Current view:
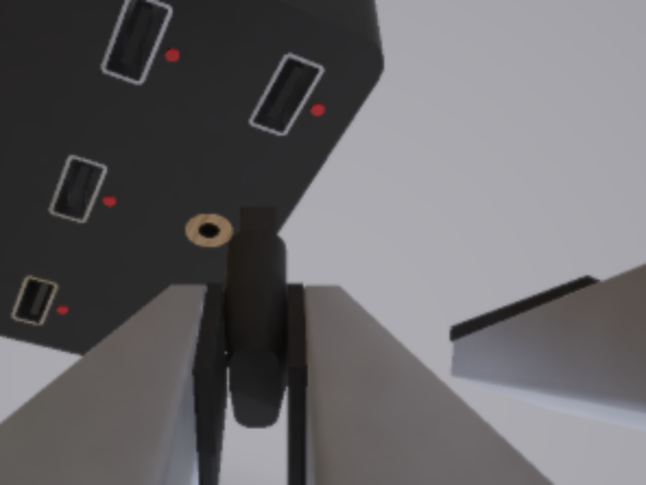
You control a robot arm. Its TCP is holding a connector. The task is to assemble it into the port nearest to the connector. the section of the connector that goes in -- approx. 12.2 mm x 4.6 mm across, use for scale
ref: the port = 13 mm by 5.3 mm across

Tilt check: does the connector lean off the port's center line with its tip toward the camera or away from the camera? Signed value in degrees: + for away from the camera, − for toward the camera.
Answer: 6
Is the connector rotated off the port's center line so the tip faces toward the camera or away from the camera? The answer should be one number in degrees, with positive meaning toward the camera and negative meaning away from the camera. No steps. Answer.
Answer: -6
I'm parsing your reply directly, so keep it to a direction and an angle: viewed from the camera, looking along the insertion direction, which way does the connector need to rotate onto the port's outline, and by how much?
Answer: clockwise 25°
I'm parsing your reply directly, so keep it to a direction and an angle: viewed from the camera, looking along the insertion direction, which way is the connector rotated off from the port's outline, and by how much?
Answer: counterclockwise 25°
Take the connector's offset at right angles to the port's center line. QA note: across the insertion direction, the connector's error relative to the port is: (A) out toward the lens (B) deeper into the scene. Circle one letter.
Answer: B
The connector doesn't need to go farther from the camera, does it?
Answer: No, it doesn't.
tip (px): (259, 242)
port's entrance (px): (285, 96)
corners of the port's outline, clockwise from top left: (288, 56), (320, 69), (282, 133), (251, 122)
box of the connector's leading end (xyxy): [240, 205, 276, 275]
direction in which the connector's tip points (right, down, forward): [0.00, -0.76, 0.65]
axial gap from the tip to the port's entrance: 29 mm
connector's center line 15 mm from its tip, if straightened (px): (261, 329)
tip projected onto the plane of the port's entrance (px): (256, 103)
